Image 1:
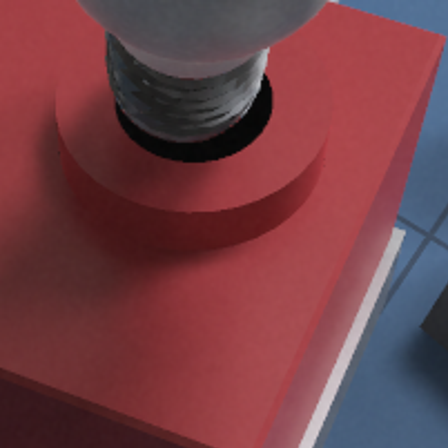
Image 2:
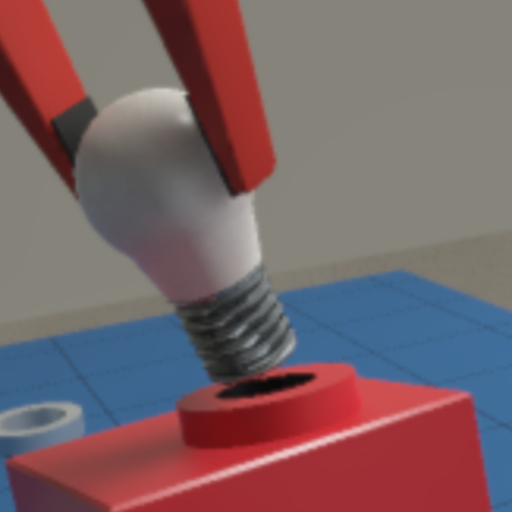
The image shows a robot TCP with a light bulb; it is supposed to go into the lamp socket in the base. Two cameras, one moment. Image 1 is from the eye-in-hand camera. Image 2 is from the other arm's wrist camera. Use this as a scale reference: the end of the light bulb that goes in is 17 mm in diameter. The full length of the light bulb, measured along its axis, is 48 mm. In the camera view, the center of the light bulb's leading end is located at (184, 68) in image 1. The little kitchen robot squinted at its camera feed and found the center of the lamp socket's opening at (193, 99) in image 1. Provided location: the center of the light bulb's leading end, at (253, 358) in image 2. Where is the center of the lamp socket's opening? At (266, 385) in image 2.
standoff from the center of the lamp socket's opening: 5.1 mm
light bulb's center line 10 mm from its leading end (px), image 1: (188, 24)
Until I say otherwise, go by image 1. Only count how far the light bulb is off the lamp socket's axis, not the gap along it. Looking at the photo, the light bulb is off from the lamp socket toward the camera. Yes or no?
Yes
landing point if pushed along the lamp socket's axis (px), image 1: (183, 104)
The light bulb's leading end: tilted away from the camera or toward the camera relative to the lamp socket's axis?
away
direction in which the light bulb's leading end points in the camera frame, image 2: [0.30, 0.83, 0.47]
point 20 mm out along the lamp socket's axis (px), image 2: (244, 271)
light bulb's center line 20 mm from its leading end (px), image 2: (205, 258)
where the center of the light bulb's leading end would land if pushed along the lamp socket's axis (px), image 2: (258, 386)
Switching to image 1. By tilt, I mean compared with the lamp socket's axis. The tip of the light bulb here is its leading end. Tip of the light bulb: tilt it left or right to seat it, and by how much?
Right by 2°
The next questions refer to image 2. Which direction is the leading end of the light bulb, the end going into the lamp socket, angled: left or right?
right
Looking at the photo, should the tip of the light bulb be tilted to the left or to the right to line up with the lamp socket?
To the left.
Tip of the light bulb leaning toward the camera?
No
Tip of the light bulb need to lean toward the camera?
Yes
